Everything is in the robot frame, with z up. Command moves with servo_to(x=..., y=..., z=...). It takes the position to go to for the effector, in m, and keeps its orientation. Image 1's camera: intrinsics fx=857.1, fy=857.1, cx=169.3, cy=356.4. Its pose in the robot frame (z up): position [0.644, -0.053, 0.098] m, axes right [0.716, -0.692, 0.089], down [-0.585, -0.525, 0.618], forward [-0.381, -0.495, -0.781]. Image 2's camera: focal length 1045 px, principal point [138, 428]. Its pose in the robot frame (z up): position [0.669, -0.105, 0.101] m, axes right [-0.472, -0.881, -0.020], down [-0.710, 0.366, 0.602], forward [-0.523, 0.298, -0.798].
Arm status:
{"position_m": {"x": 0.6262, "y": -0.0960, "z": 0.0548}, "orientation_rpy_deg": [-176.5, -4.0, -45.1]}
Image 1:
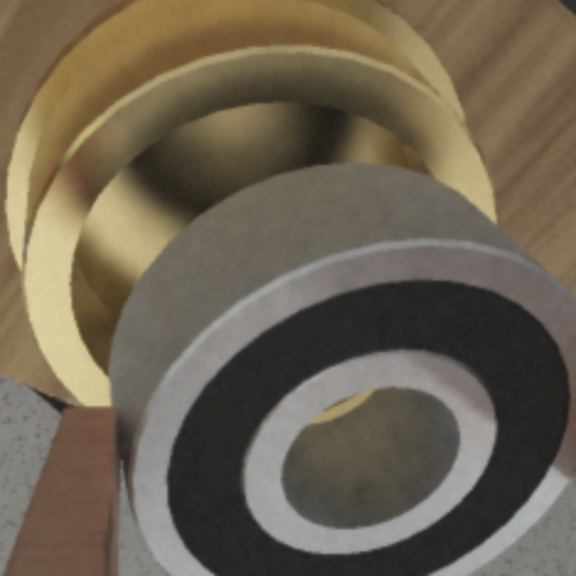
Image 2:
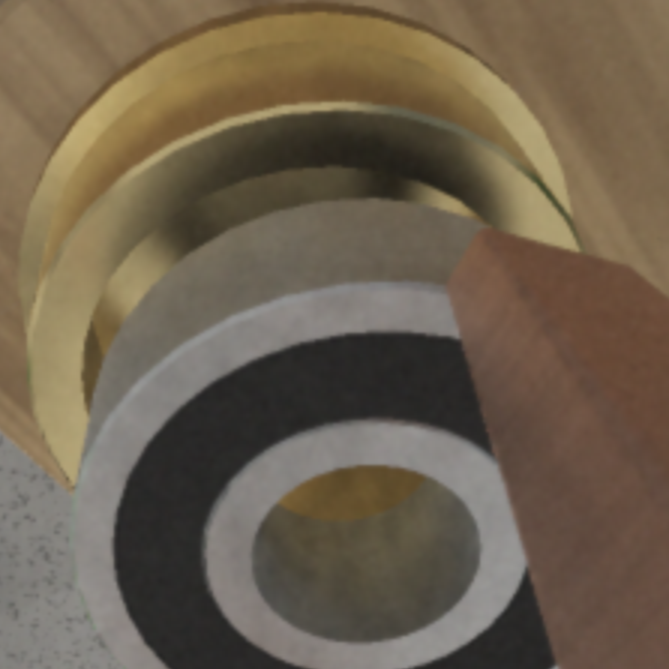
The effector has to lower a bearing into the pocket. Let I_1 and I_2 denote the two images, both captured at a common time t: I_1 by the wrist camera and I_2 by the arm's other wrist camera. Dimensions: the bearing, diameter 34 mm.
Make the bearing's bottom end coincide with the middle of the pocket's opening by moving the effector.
servo_to(x=0.6245, y=-0.0941, z=0.0440)
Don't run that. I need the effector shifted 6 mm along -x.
servo_to(x=0.6202, y=-0.0960, z=0.0548)
